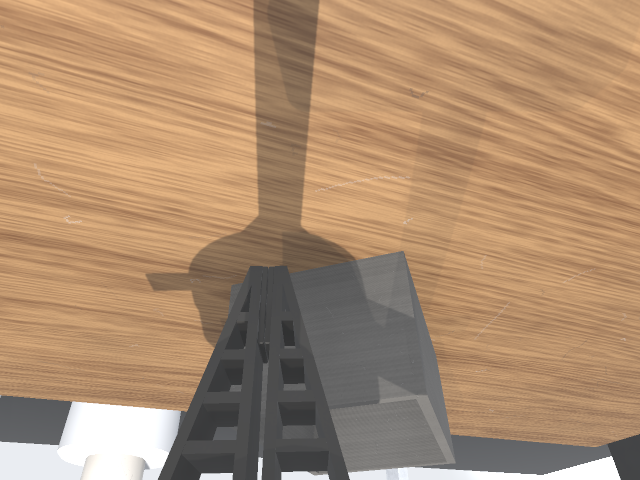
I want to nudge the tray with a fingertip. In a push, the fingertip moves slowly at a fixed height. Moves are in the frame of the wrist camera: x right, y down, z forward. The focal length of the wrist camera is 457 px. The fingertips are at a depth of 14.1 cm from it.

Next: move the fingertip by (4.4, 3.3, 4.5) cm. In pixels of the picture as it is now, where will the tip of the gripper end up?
(390, 351)

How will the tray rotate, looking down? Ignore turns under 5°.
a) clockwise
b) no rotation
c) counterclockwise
a
